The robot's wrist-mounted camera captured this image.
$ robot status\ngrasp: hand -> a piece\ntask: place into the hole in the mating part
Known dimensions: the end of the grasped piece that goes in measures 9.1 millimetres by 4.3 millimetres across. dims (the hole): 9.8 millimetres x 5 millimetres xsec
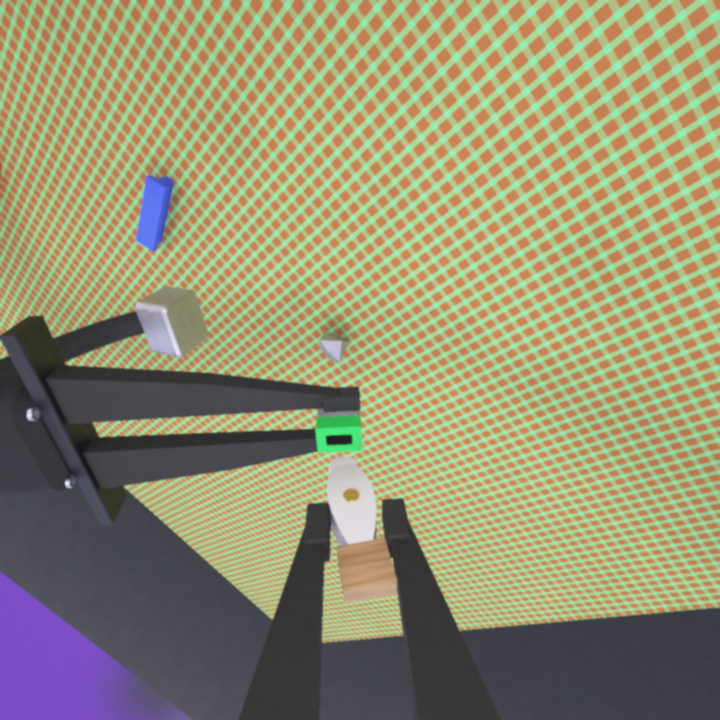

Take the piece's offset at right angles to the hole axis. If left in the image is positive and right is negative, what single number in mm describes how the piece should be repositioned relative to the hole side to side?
+0.7 mm

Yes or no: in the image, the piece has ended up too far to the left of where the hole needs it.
No

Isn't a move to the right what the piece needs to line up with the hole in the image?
No

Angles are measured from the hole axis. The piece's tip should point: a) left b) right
b

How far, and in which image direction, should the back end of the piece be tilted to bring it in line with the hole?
9° to the left

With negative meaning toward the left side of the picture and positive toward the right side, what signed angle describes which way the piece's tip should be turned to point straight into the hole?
+9°

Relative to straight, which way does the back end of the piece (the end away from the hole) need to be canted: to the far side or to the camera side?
Far side

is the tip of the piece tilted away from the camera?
yes

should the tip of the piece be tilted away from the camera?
no

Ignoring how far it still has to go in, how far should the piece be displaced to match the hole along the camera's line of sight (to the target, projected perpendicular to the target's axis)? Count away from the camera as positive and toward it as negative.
+4.1 mm

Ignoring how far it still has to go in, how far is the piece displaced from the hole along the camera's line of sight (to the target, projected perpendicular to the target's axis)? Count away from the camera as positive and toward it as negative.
-4.1 mm
